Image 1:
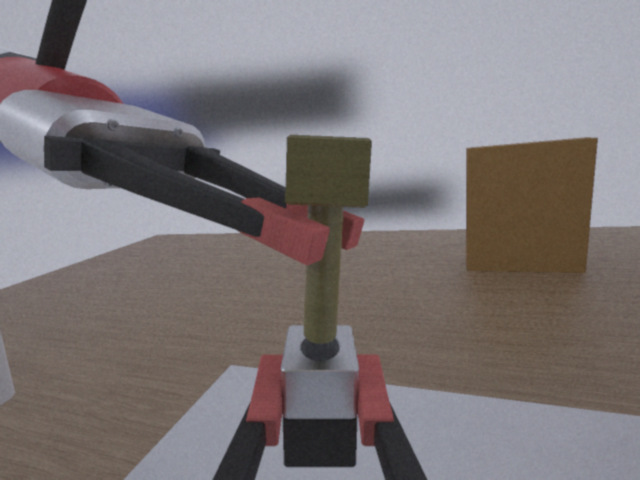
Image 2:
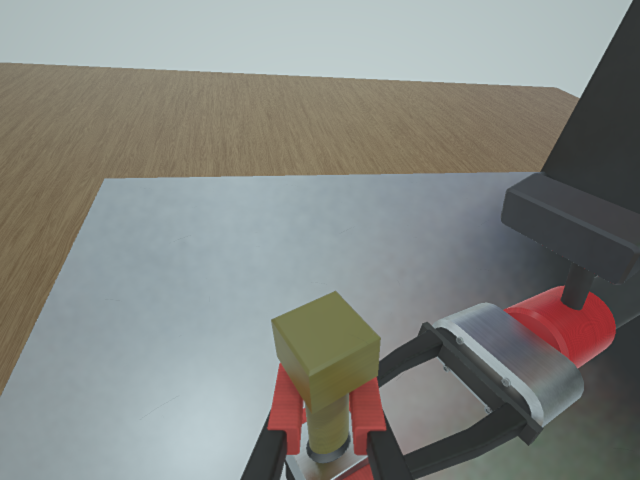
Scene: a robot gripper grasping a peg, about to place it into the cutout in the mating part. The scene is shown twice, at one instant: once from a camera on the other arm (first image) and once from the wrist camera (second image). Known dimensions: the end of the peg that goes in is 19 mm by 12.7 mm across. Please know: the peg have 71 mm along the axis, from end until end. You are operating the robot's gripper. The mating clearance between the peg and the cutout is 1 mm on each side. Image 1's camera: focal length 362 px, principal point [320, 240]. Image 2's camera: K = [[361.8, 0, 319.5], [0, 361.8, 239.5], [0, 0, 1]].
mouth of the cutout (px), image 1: [319, 345]
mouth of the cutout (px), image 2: [328, 442]
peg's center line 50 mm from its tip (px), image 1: [325, 200]
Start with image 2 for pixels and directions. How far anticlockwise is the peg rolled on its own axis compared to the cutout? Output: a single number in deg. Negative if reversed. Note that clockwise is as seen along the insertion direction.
0
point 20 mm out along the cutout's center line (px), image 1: [319, 296]
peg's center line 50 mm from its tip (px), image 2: [325, 365]
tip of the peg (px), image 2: [329, 436]
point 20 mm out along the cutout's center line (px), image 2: [331, 418]
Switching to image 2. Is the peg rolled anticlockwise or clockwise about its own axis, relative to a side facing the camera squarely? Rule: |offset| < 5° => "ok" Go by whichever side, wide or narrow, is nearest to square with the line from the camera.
anticlockwise
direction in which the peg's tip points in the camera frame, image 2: [0.04, 0.82, 0.57]
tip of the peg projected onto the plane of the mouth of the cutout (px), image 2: [328, 442]
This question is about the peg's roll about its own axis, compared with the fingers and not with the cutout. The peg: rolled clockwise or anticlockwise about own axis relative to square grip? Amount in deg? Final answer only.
anticlockwise, 32°
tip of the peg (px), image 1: [319, 332]
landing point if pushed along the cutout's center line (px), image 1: [319, 344]
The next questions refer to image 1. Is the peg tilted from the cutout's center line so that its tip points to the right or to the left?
left
